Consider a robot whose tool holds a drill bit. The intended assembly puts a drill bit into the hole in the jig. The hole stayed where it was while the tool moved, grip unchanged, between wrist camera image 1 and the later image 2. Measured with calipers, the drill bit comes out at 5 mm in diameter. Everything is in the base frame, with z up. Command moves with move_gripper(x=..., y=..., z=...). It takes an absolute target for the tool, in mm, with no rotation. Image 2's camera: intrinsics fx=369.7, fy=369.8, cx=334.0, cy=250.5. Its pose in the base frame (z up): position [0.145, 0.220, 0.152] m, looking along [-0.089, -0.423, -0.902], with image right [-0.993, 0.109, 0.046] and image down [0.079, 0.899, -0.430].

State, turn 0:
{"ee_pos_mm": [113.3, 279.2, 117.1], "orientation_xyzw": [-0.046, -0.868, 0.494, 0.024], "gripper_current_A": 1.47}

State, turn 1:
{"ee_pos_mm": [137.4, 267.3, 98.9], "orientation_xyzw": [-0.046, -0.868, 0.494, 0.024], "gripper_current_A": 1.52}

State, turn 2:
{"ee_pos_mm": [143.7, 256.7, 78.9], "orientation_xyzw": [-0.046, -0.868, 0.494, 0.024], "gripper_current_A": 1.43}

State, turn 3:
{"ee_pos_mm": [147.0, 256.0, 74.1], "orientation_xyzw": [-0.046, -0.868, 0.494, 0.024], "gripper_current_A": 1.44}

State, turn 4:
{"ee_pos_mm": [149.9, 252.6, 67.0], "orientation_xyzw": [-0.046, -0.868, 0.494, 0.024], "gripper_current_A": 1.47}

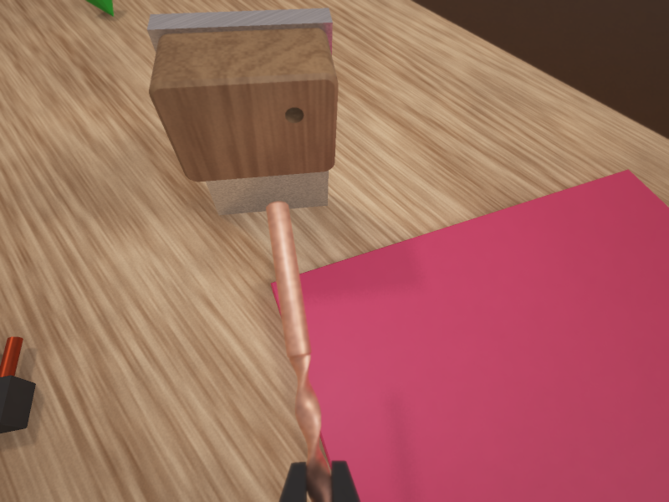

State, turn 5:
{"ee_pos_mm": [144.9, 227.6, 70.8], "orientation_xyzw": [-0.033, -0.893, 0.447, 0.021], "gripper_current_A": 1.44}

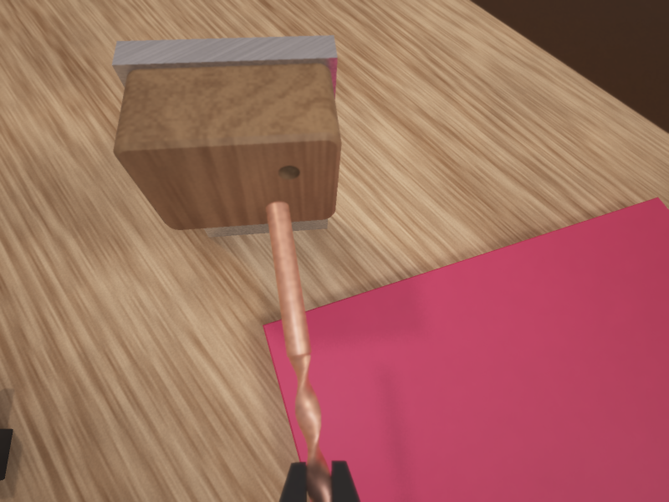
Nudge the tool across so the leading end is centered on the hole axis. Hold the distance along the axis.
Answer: move_gripper(x=141.8, y=227.6, z=64.9)
